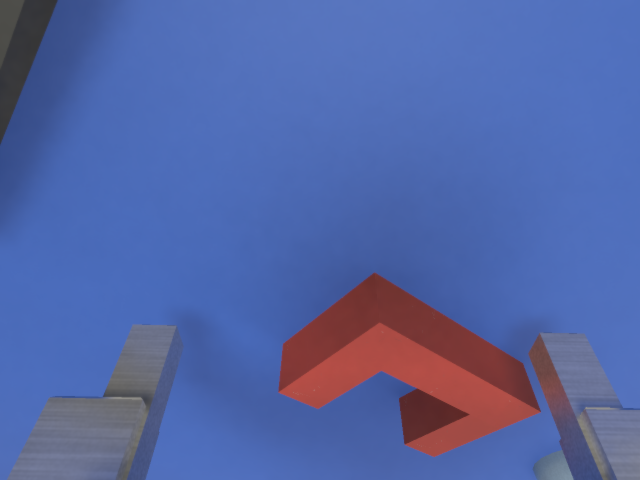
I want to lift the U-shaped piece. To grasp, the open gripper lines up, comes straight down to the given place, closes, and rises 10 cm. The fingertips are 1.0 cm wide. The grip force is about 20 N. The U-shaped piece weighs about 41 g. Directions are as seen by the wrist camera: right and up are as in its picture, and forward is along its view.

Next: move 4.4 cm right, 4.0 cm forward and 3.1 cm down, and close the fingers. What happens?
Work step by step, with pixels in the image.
Open fingertips: (328, 394) and (599, 400)
Their height above the table: 0.7 cm
Way in: clear.
The fingers overlap it by 1.2 cm from their tips.
Width at the pads: 2.9 cm
Once gripped, the pads press on it head-on.
Weight: about 41 g
Center of mass: (418, 371), 3.1 cm horizontally from the middle of where it's gripped
The pads can hold that.
Answer: It's held firmly, and lifts cleanly.
